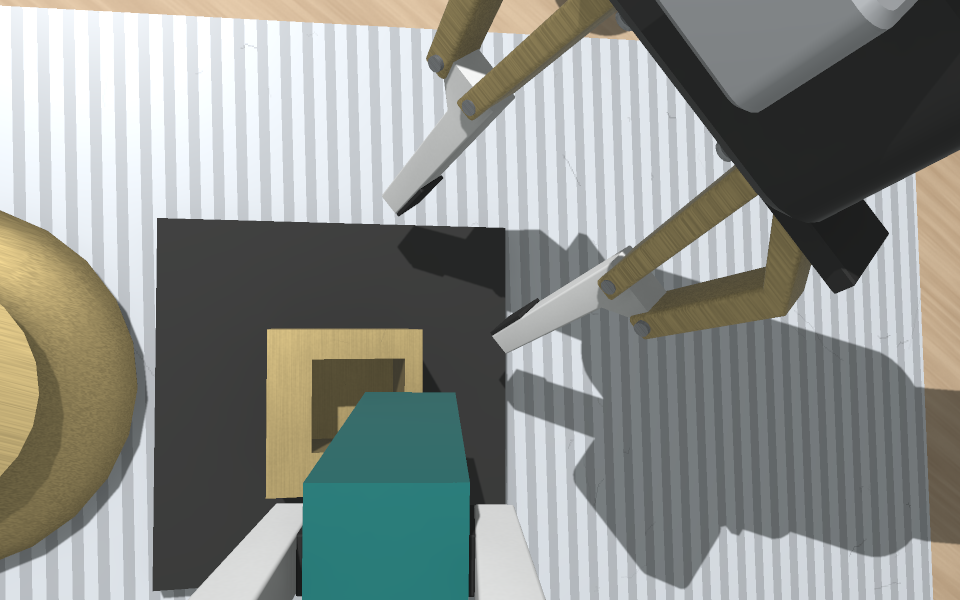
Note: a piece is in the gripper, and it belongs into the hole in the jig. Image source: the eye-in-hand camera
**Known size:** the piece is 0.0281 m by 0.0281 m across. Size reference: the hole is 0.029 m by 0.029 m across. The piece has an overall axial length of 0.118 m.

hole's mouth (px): (358, 405)
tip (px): (409, 436)
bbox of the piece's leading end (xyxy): [364, 392, 455, 481]
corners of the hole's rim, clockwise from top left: (311, 359), (404, 358), (404, 449), (311, 453)
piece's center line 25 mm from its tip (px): (406, 453)
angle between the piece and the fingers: 2°
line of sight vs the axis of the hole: 7°
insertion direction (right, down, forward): [-0.23, 0.03, 0.97]
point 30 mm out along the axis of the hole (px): (367, 415)

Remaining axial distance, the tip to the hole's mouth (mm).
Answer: Unclear from nearly end-on: about 0 to 24 mm. A look from the side would help.
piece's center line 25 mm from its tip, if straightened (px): (422, 448)
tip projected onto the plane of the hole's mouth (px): (408, 435)

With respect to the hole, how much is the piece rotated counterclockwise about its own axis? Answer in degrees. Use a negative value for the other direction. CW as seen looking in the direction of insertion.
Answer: 0

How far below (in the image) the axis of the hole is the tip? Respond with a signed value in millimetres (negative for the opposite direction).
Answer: 10.0

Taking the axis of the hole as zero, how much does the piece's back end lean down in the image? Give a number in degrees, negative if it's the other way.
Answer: 3

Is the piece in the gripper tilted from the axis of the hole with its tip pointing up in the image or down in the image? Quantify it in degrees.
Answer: 3° up
